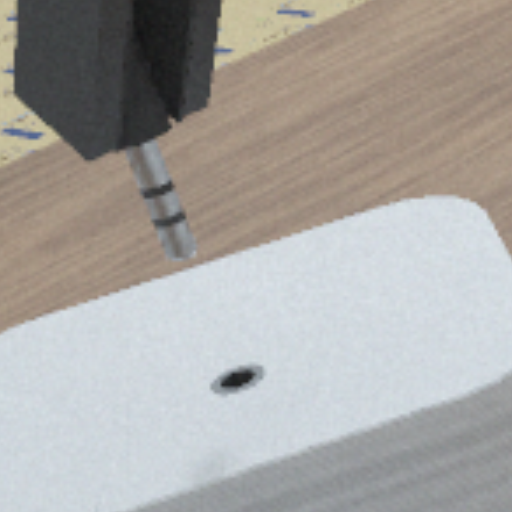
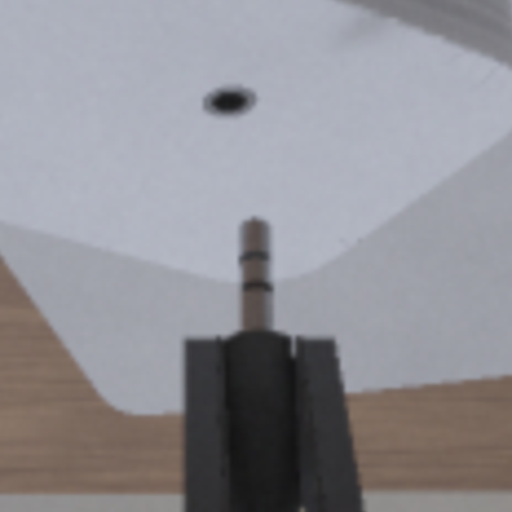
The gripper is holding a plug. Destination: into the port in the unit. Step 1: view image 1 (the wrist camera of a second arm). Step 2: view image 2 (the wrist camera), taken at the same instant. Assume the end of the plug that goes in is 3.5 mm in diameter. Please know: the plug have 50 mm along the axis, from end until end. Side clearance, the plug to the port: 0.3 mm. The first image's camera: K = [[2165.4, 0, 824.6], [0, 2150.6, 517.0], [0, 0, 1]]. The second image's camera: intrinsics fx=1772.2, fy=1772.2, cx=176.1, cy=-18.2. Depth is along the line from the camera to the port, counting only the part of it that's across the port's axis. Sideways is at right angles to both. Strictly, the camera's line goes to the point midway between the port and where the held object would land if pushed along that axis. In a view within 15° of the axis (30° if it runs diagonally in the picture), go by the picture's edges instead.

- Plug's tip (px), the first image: x=183, y=256
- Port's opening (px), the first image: x=238, y=379
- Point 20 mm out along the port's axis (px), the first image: x=174, y=225
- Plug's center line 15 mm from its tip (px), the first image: x=133, y=128
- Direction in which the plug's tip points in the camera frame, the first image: [0.22, 0.86, 0.46]
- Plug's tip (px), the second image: x=254, y=222
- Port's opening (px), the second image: x=229, y=101
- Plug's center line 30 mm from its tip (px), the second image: x=261, y=494
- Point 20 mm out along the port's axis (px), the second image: x=244, y=254
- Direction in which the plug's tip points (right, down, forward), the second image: [0.00, -0.83, 0.55]
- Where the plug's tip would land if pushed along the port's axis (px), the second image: x=241, y=93
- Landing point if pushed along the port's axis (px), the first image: x=237, y=387
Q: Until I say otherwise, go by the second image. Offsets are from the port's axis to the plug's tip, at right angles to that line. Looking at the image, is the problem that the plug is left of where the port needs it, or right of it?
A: It's right of it.
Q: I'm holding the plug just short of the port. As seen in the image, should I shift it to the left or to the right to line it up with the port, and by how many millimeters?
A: To the left, 1 mm
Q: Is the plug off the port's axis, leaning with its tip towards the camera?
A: Yes
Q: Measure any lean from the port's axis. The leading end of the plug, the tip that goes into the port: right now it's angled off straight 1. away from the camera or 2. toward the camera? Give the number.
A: 2
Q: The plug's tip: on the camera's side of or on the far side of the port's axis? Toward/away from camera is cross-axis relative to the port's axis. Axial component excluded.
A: Camera's side
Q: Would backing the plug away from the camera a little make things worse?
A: No
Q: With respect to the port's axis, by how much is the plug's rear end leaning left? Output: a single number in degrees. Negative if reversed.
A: 4
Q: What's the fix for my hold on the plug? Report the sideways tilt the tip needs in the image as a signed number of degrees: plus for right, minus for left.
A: -4°
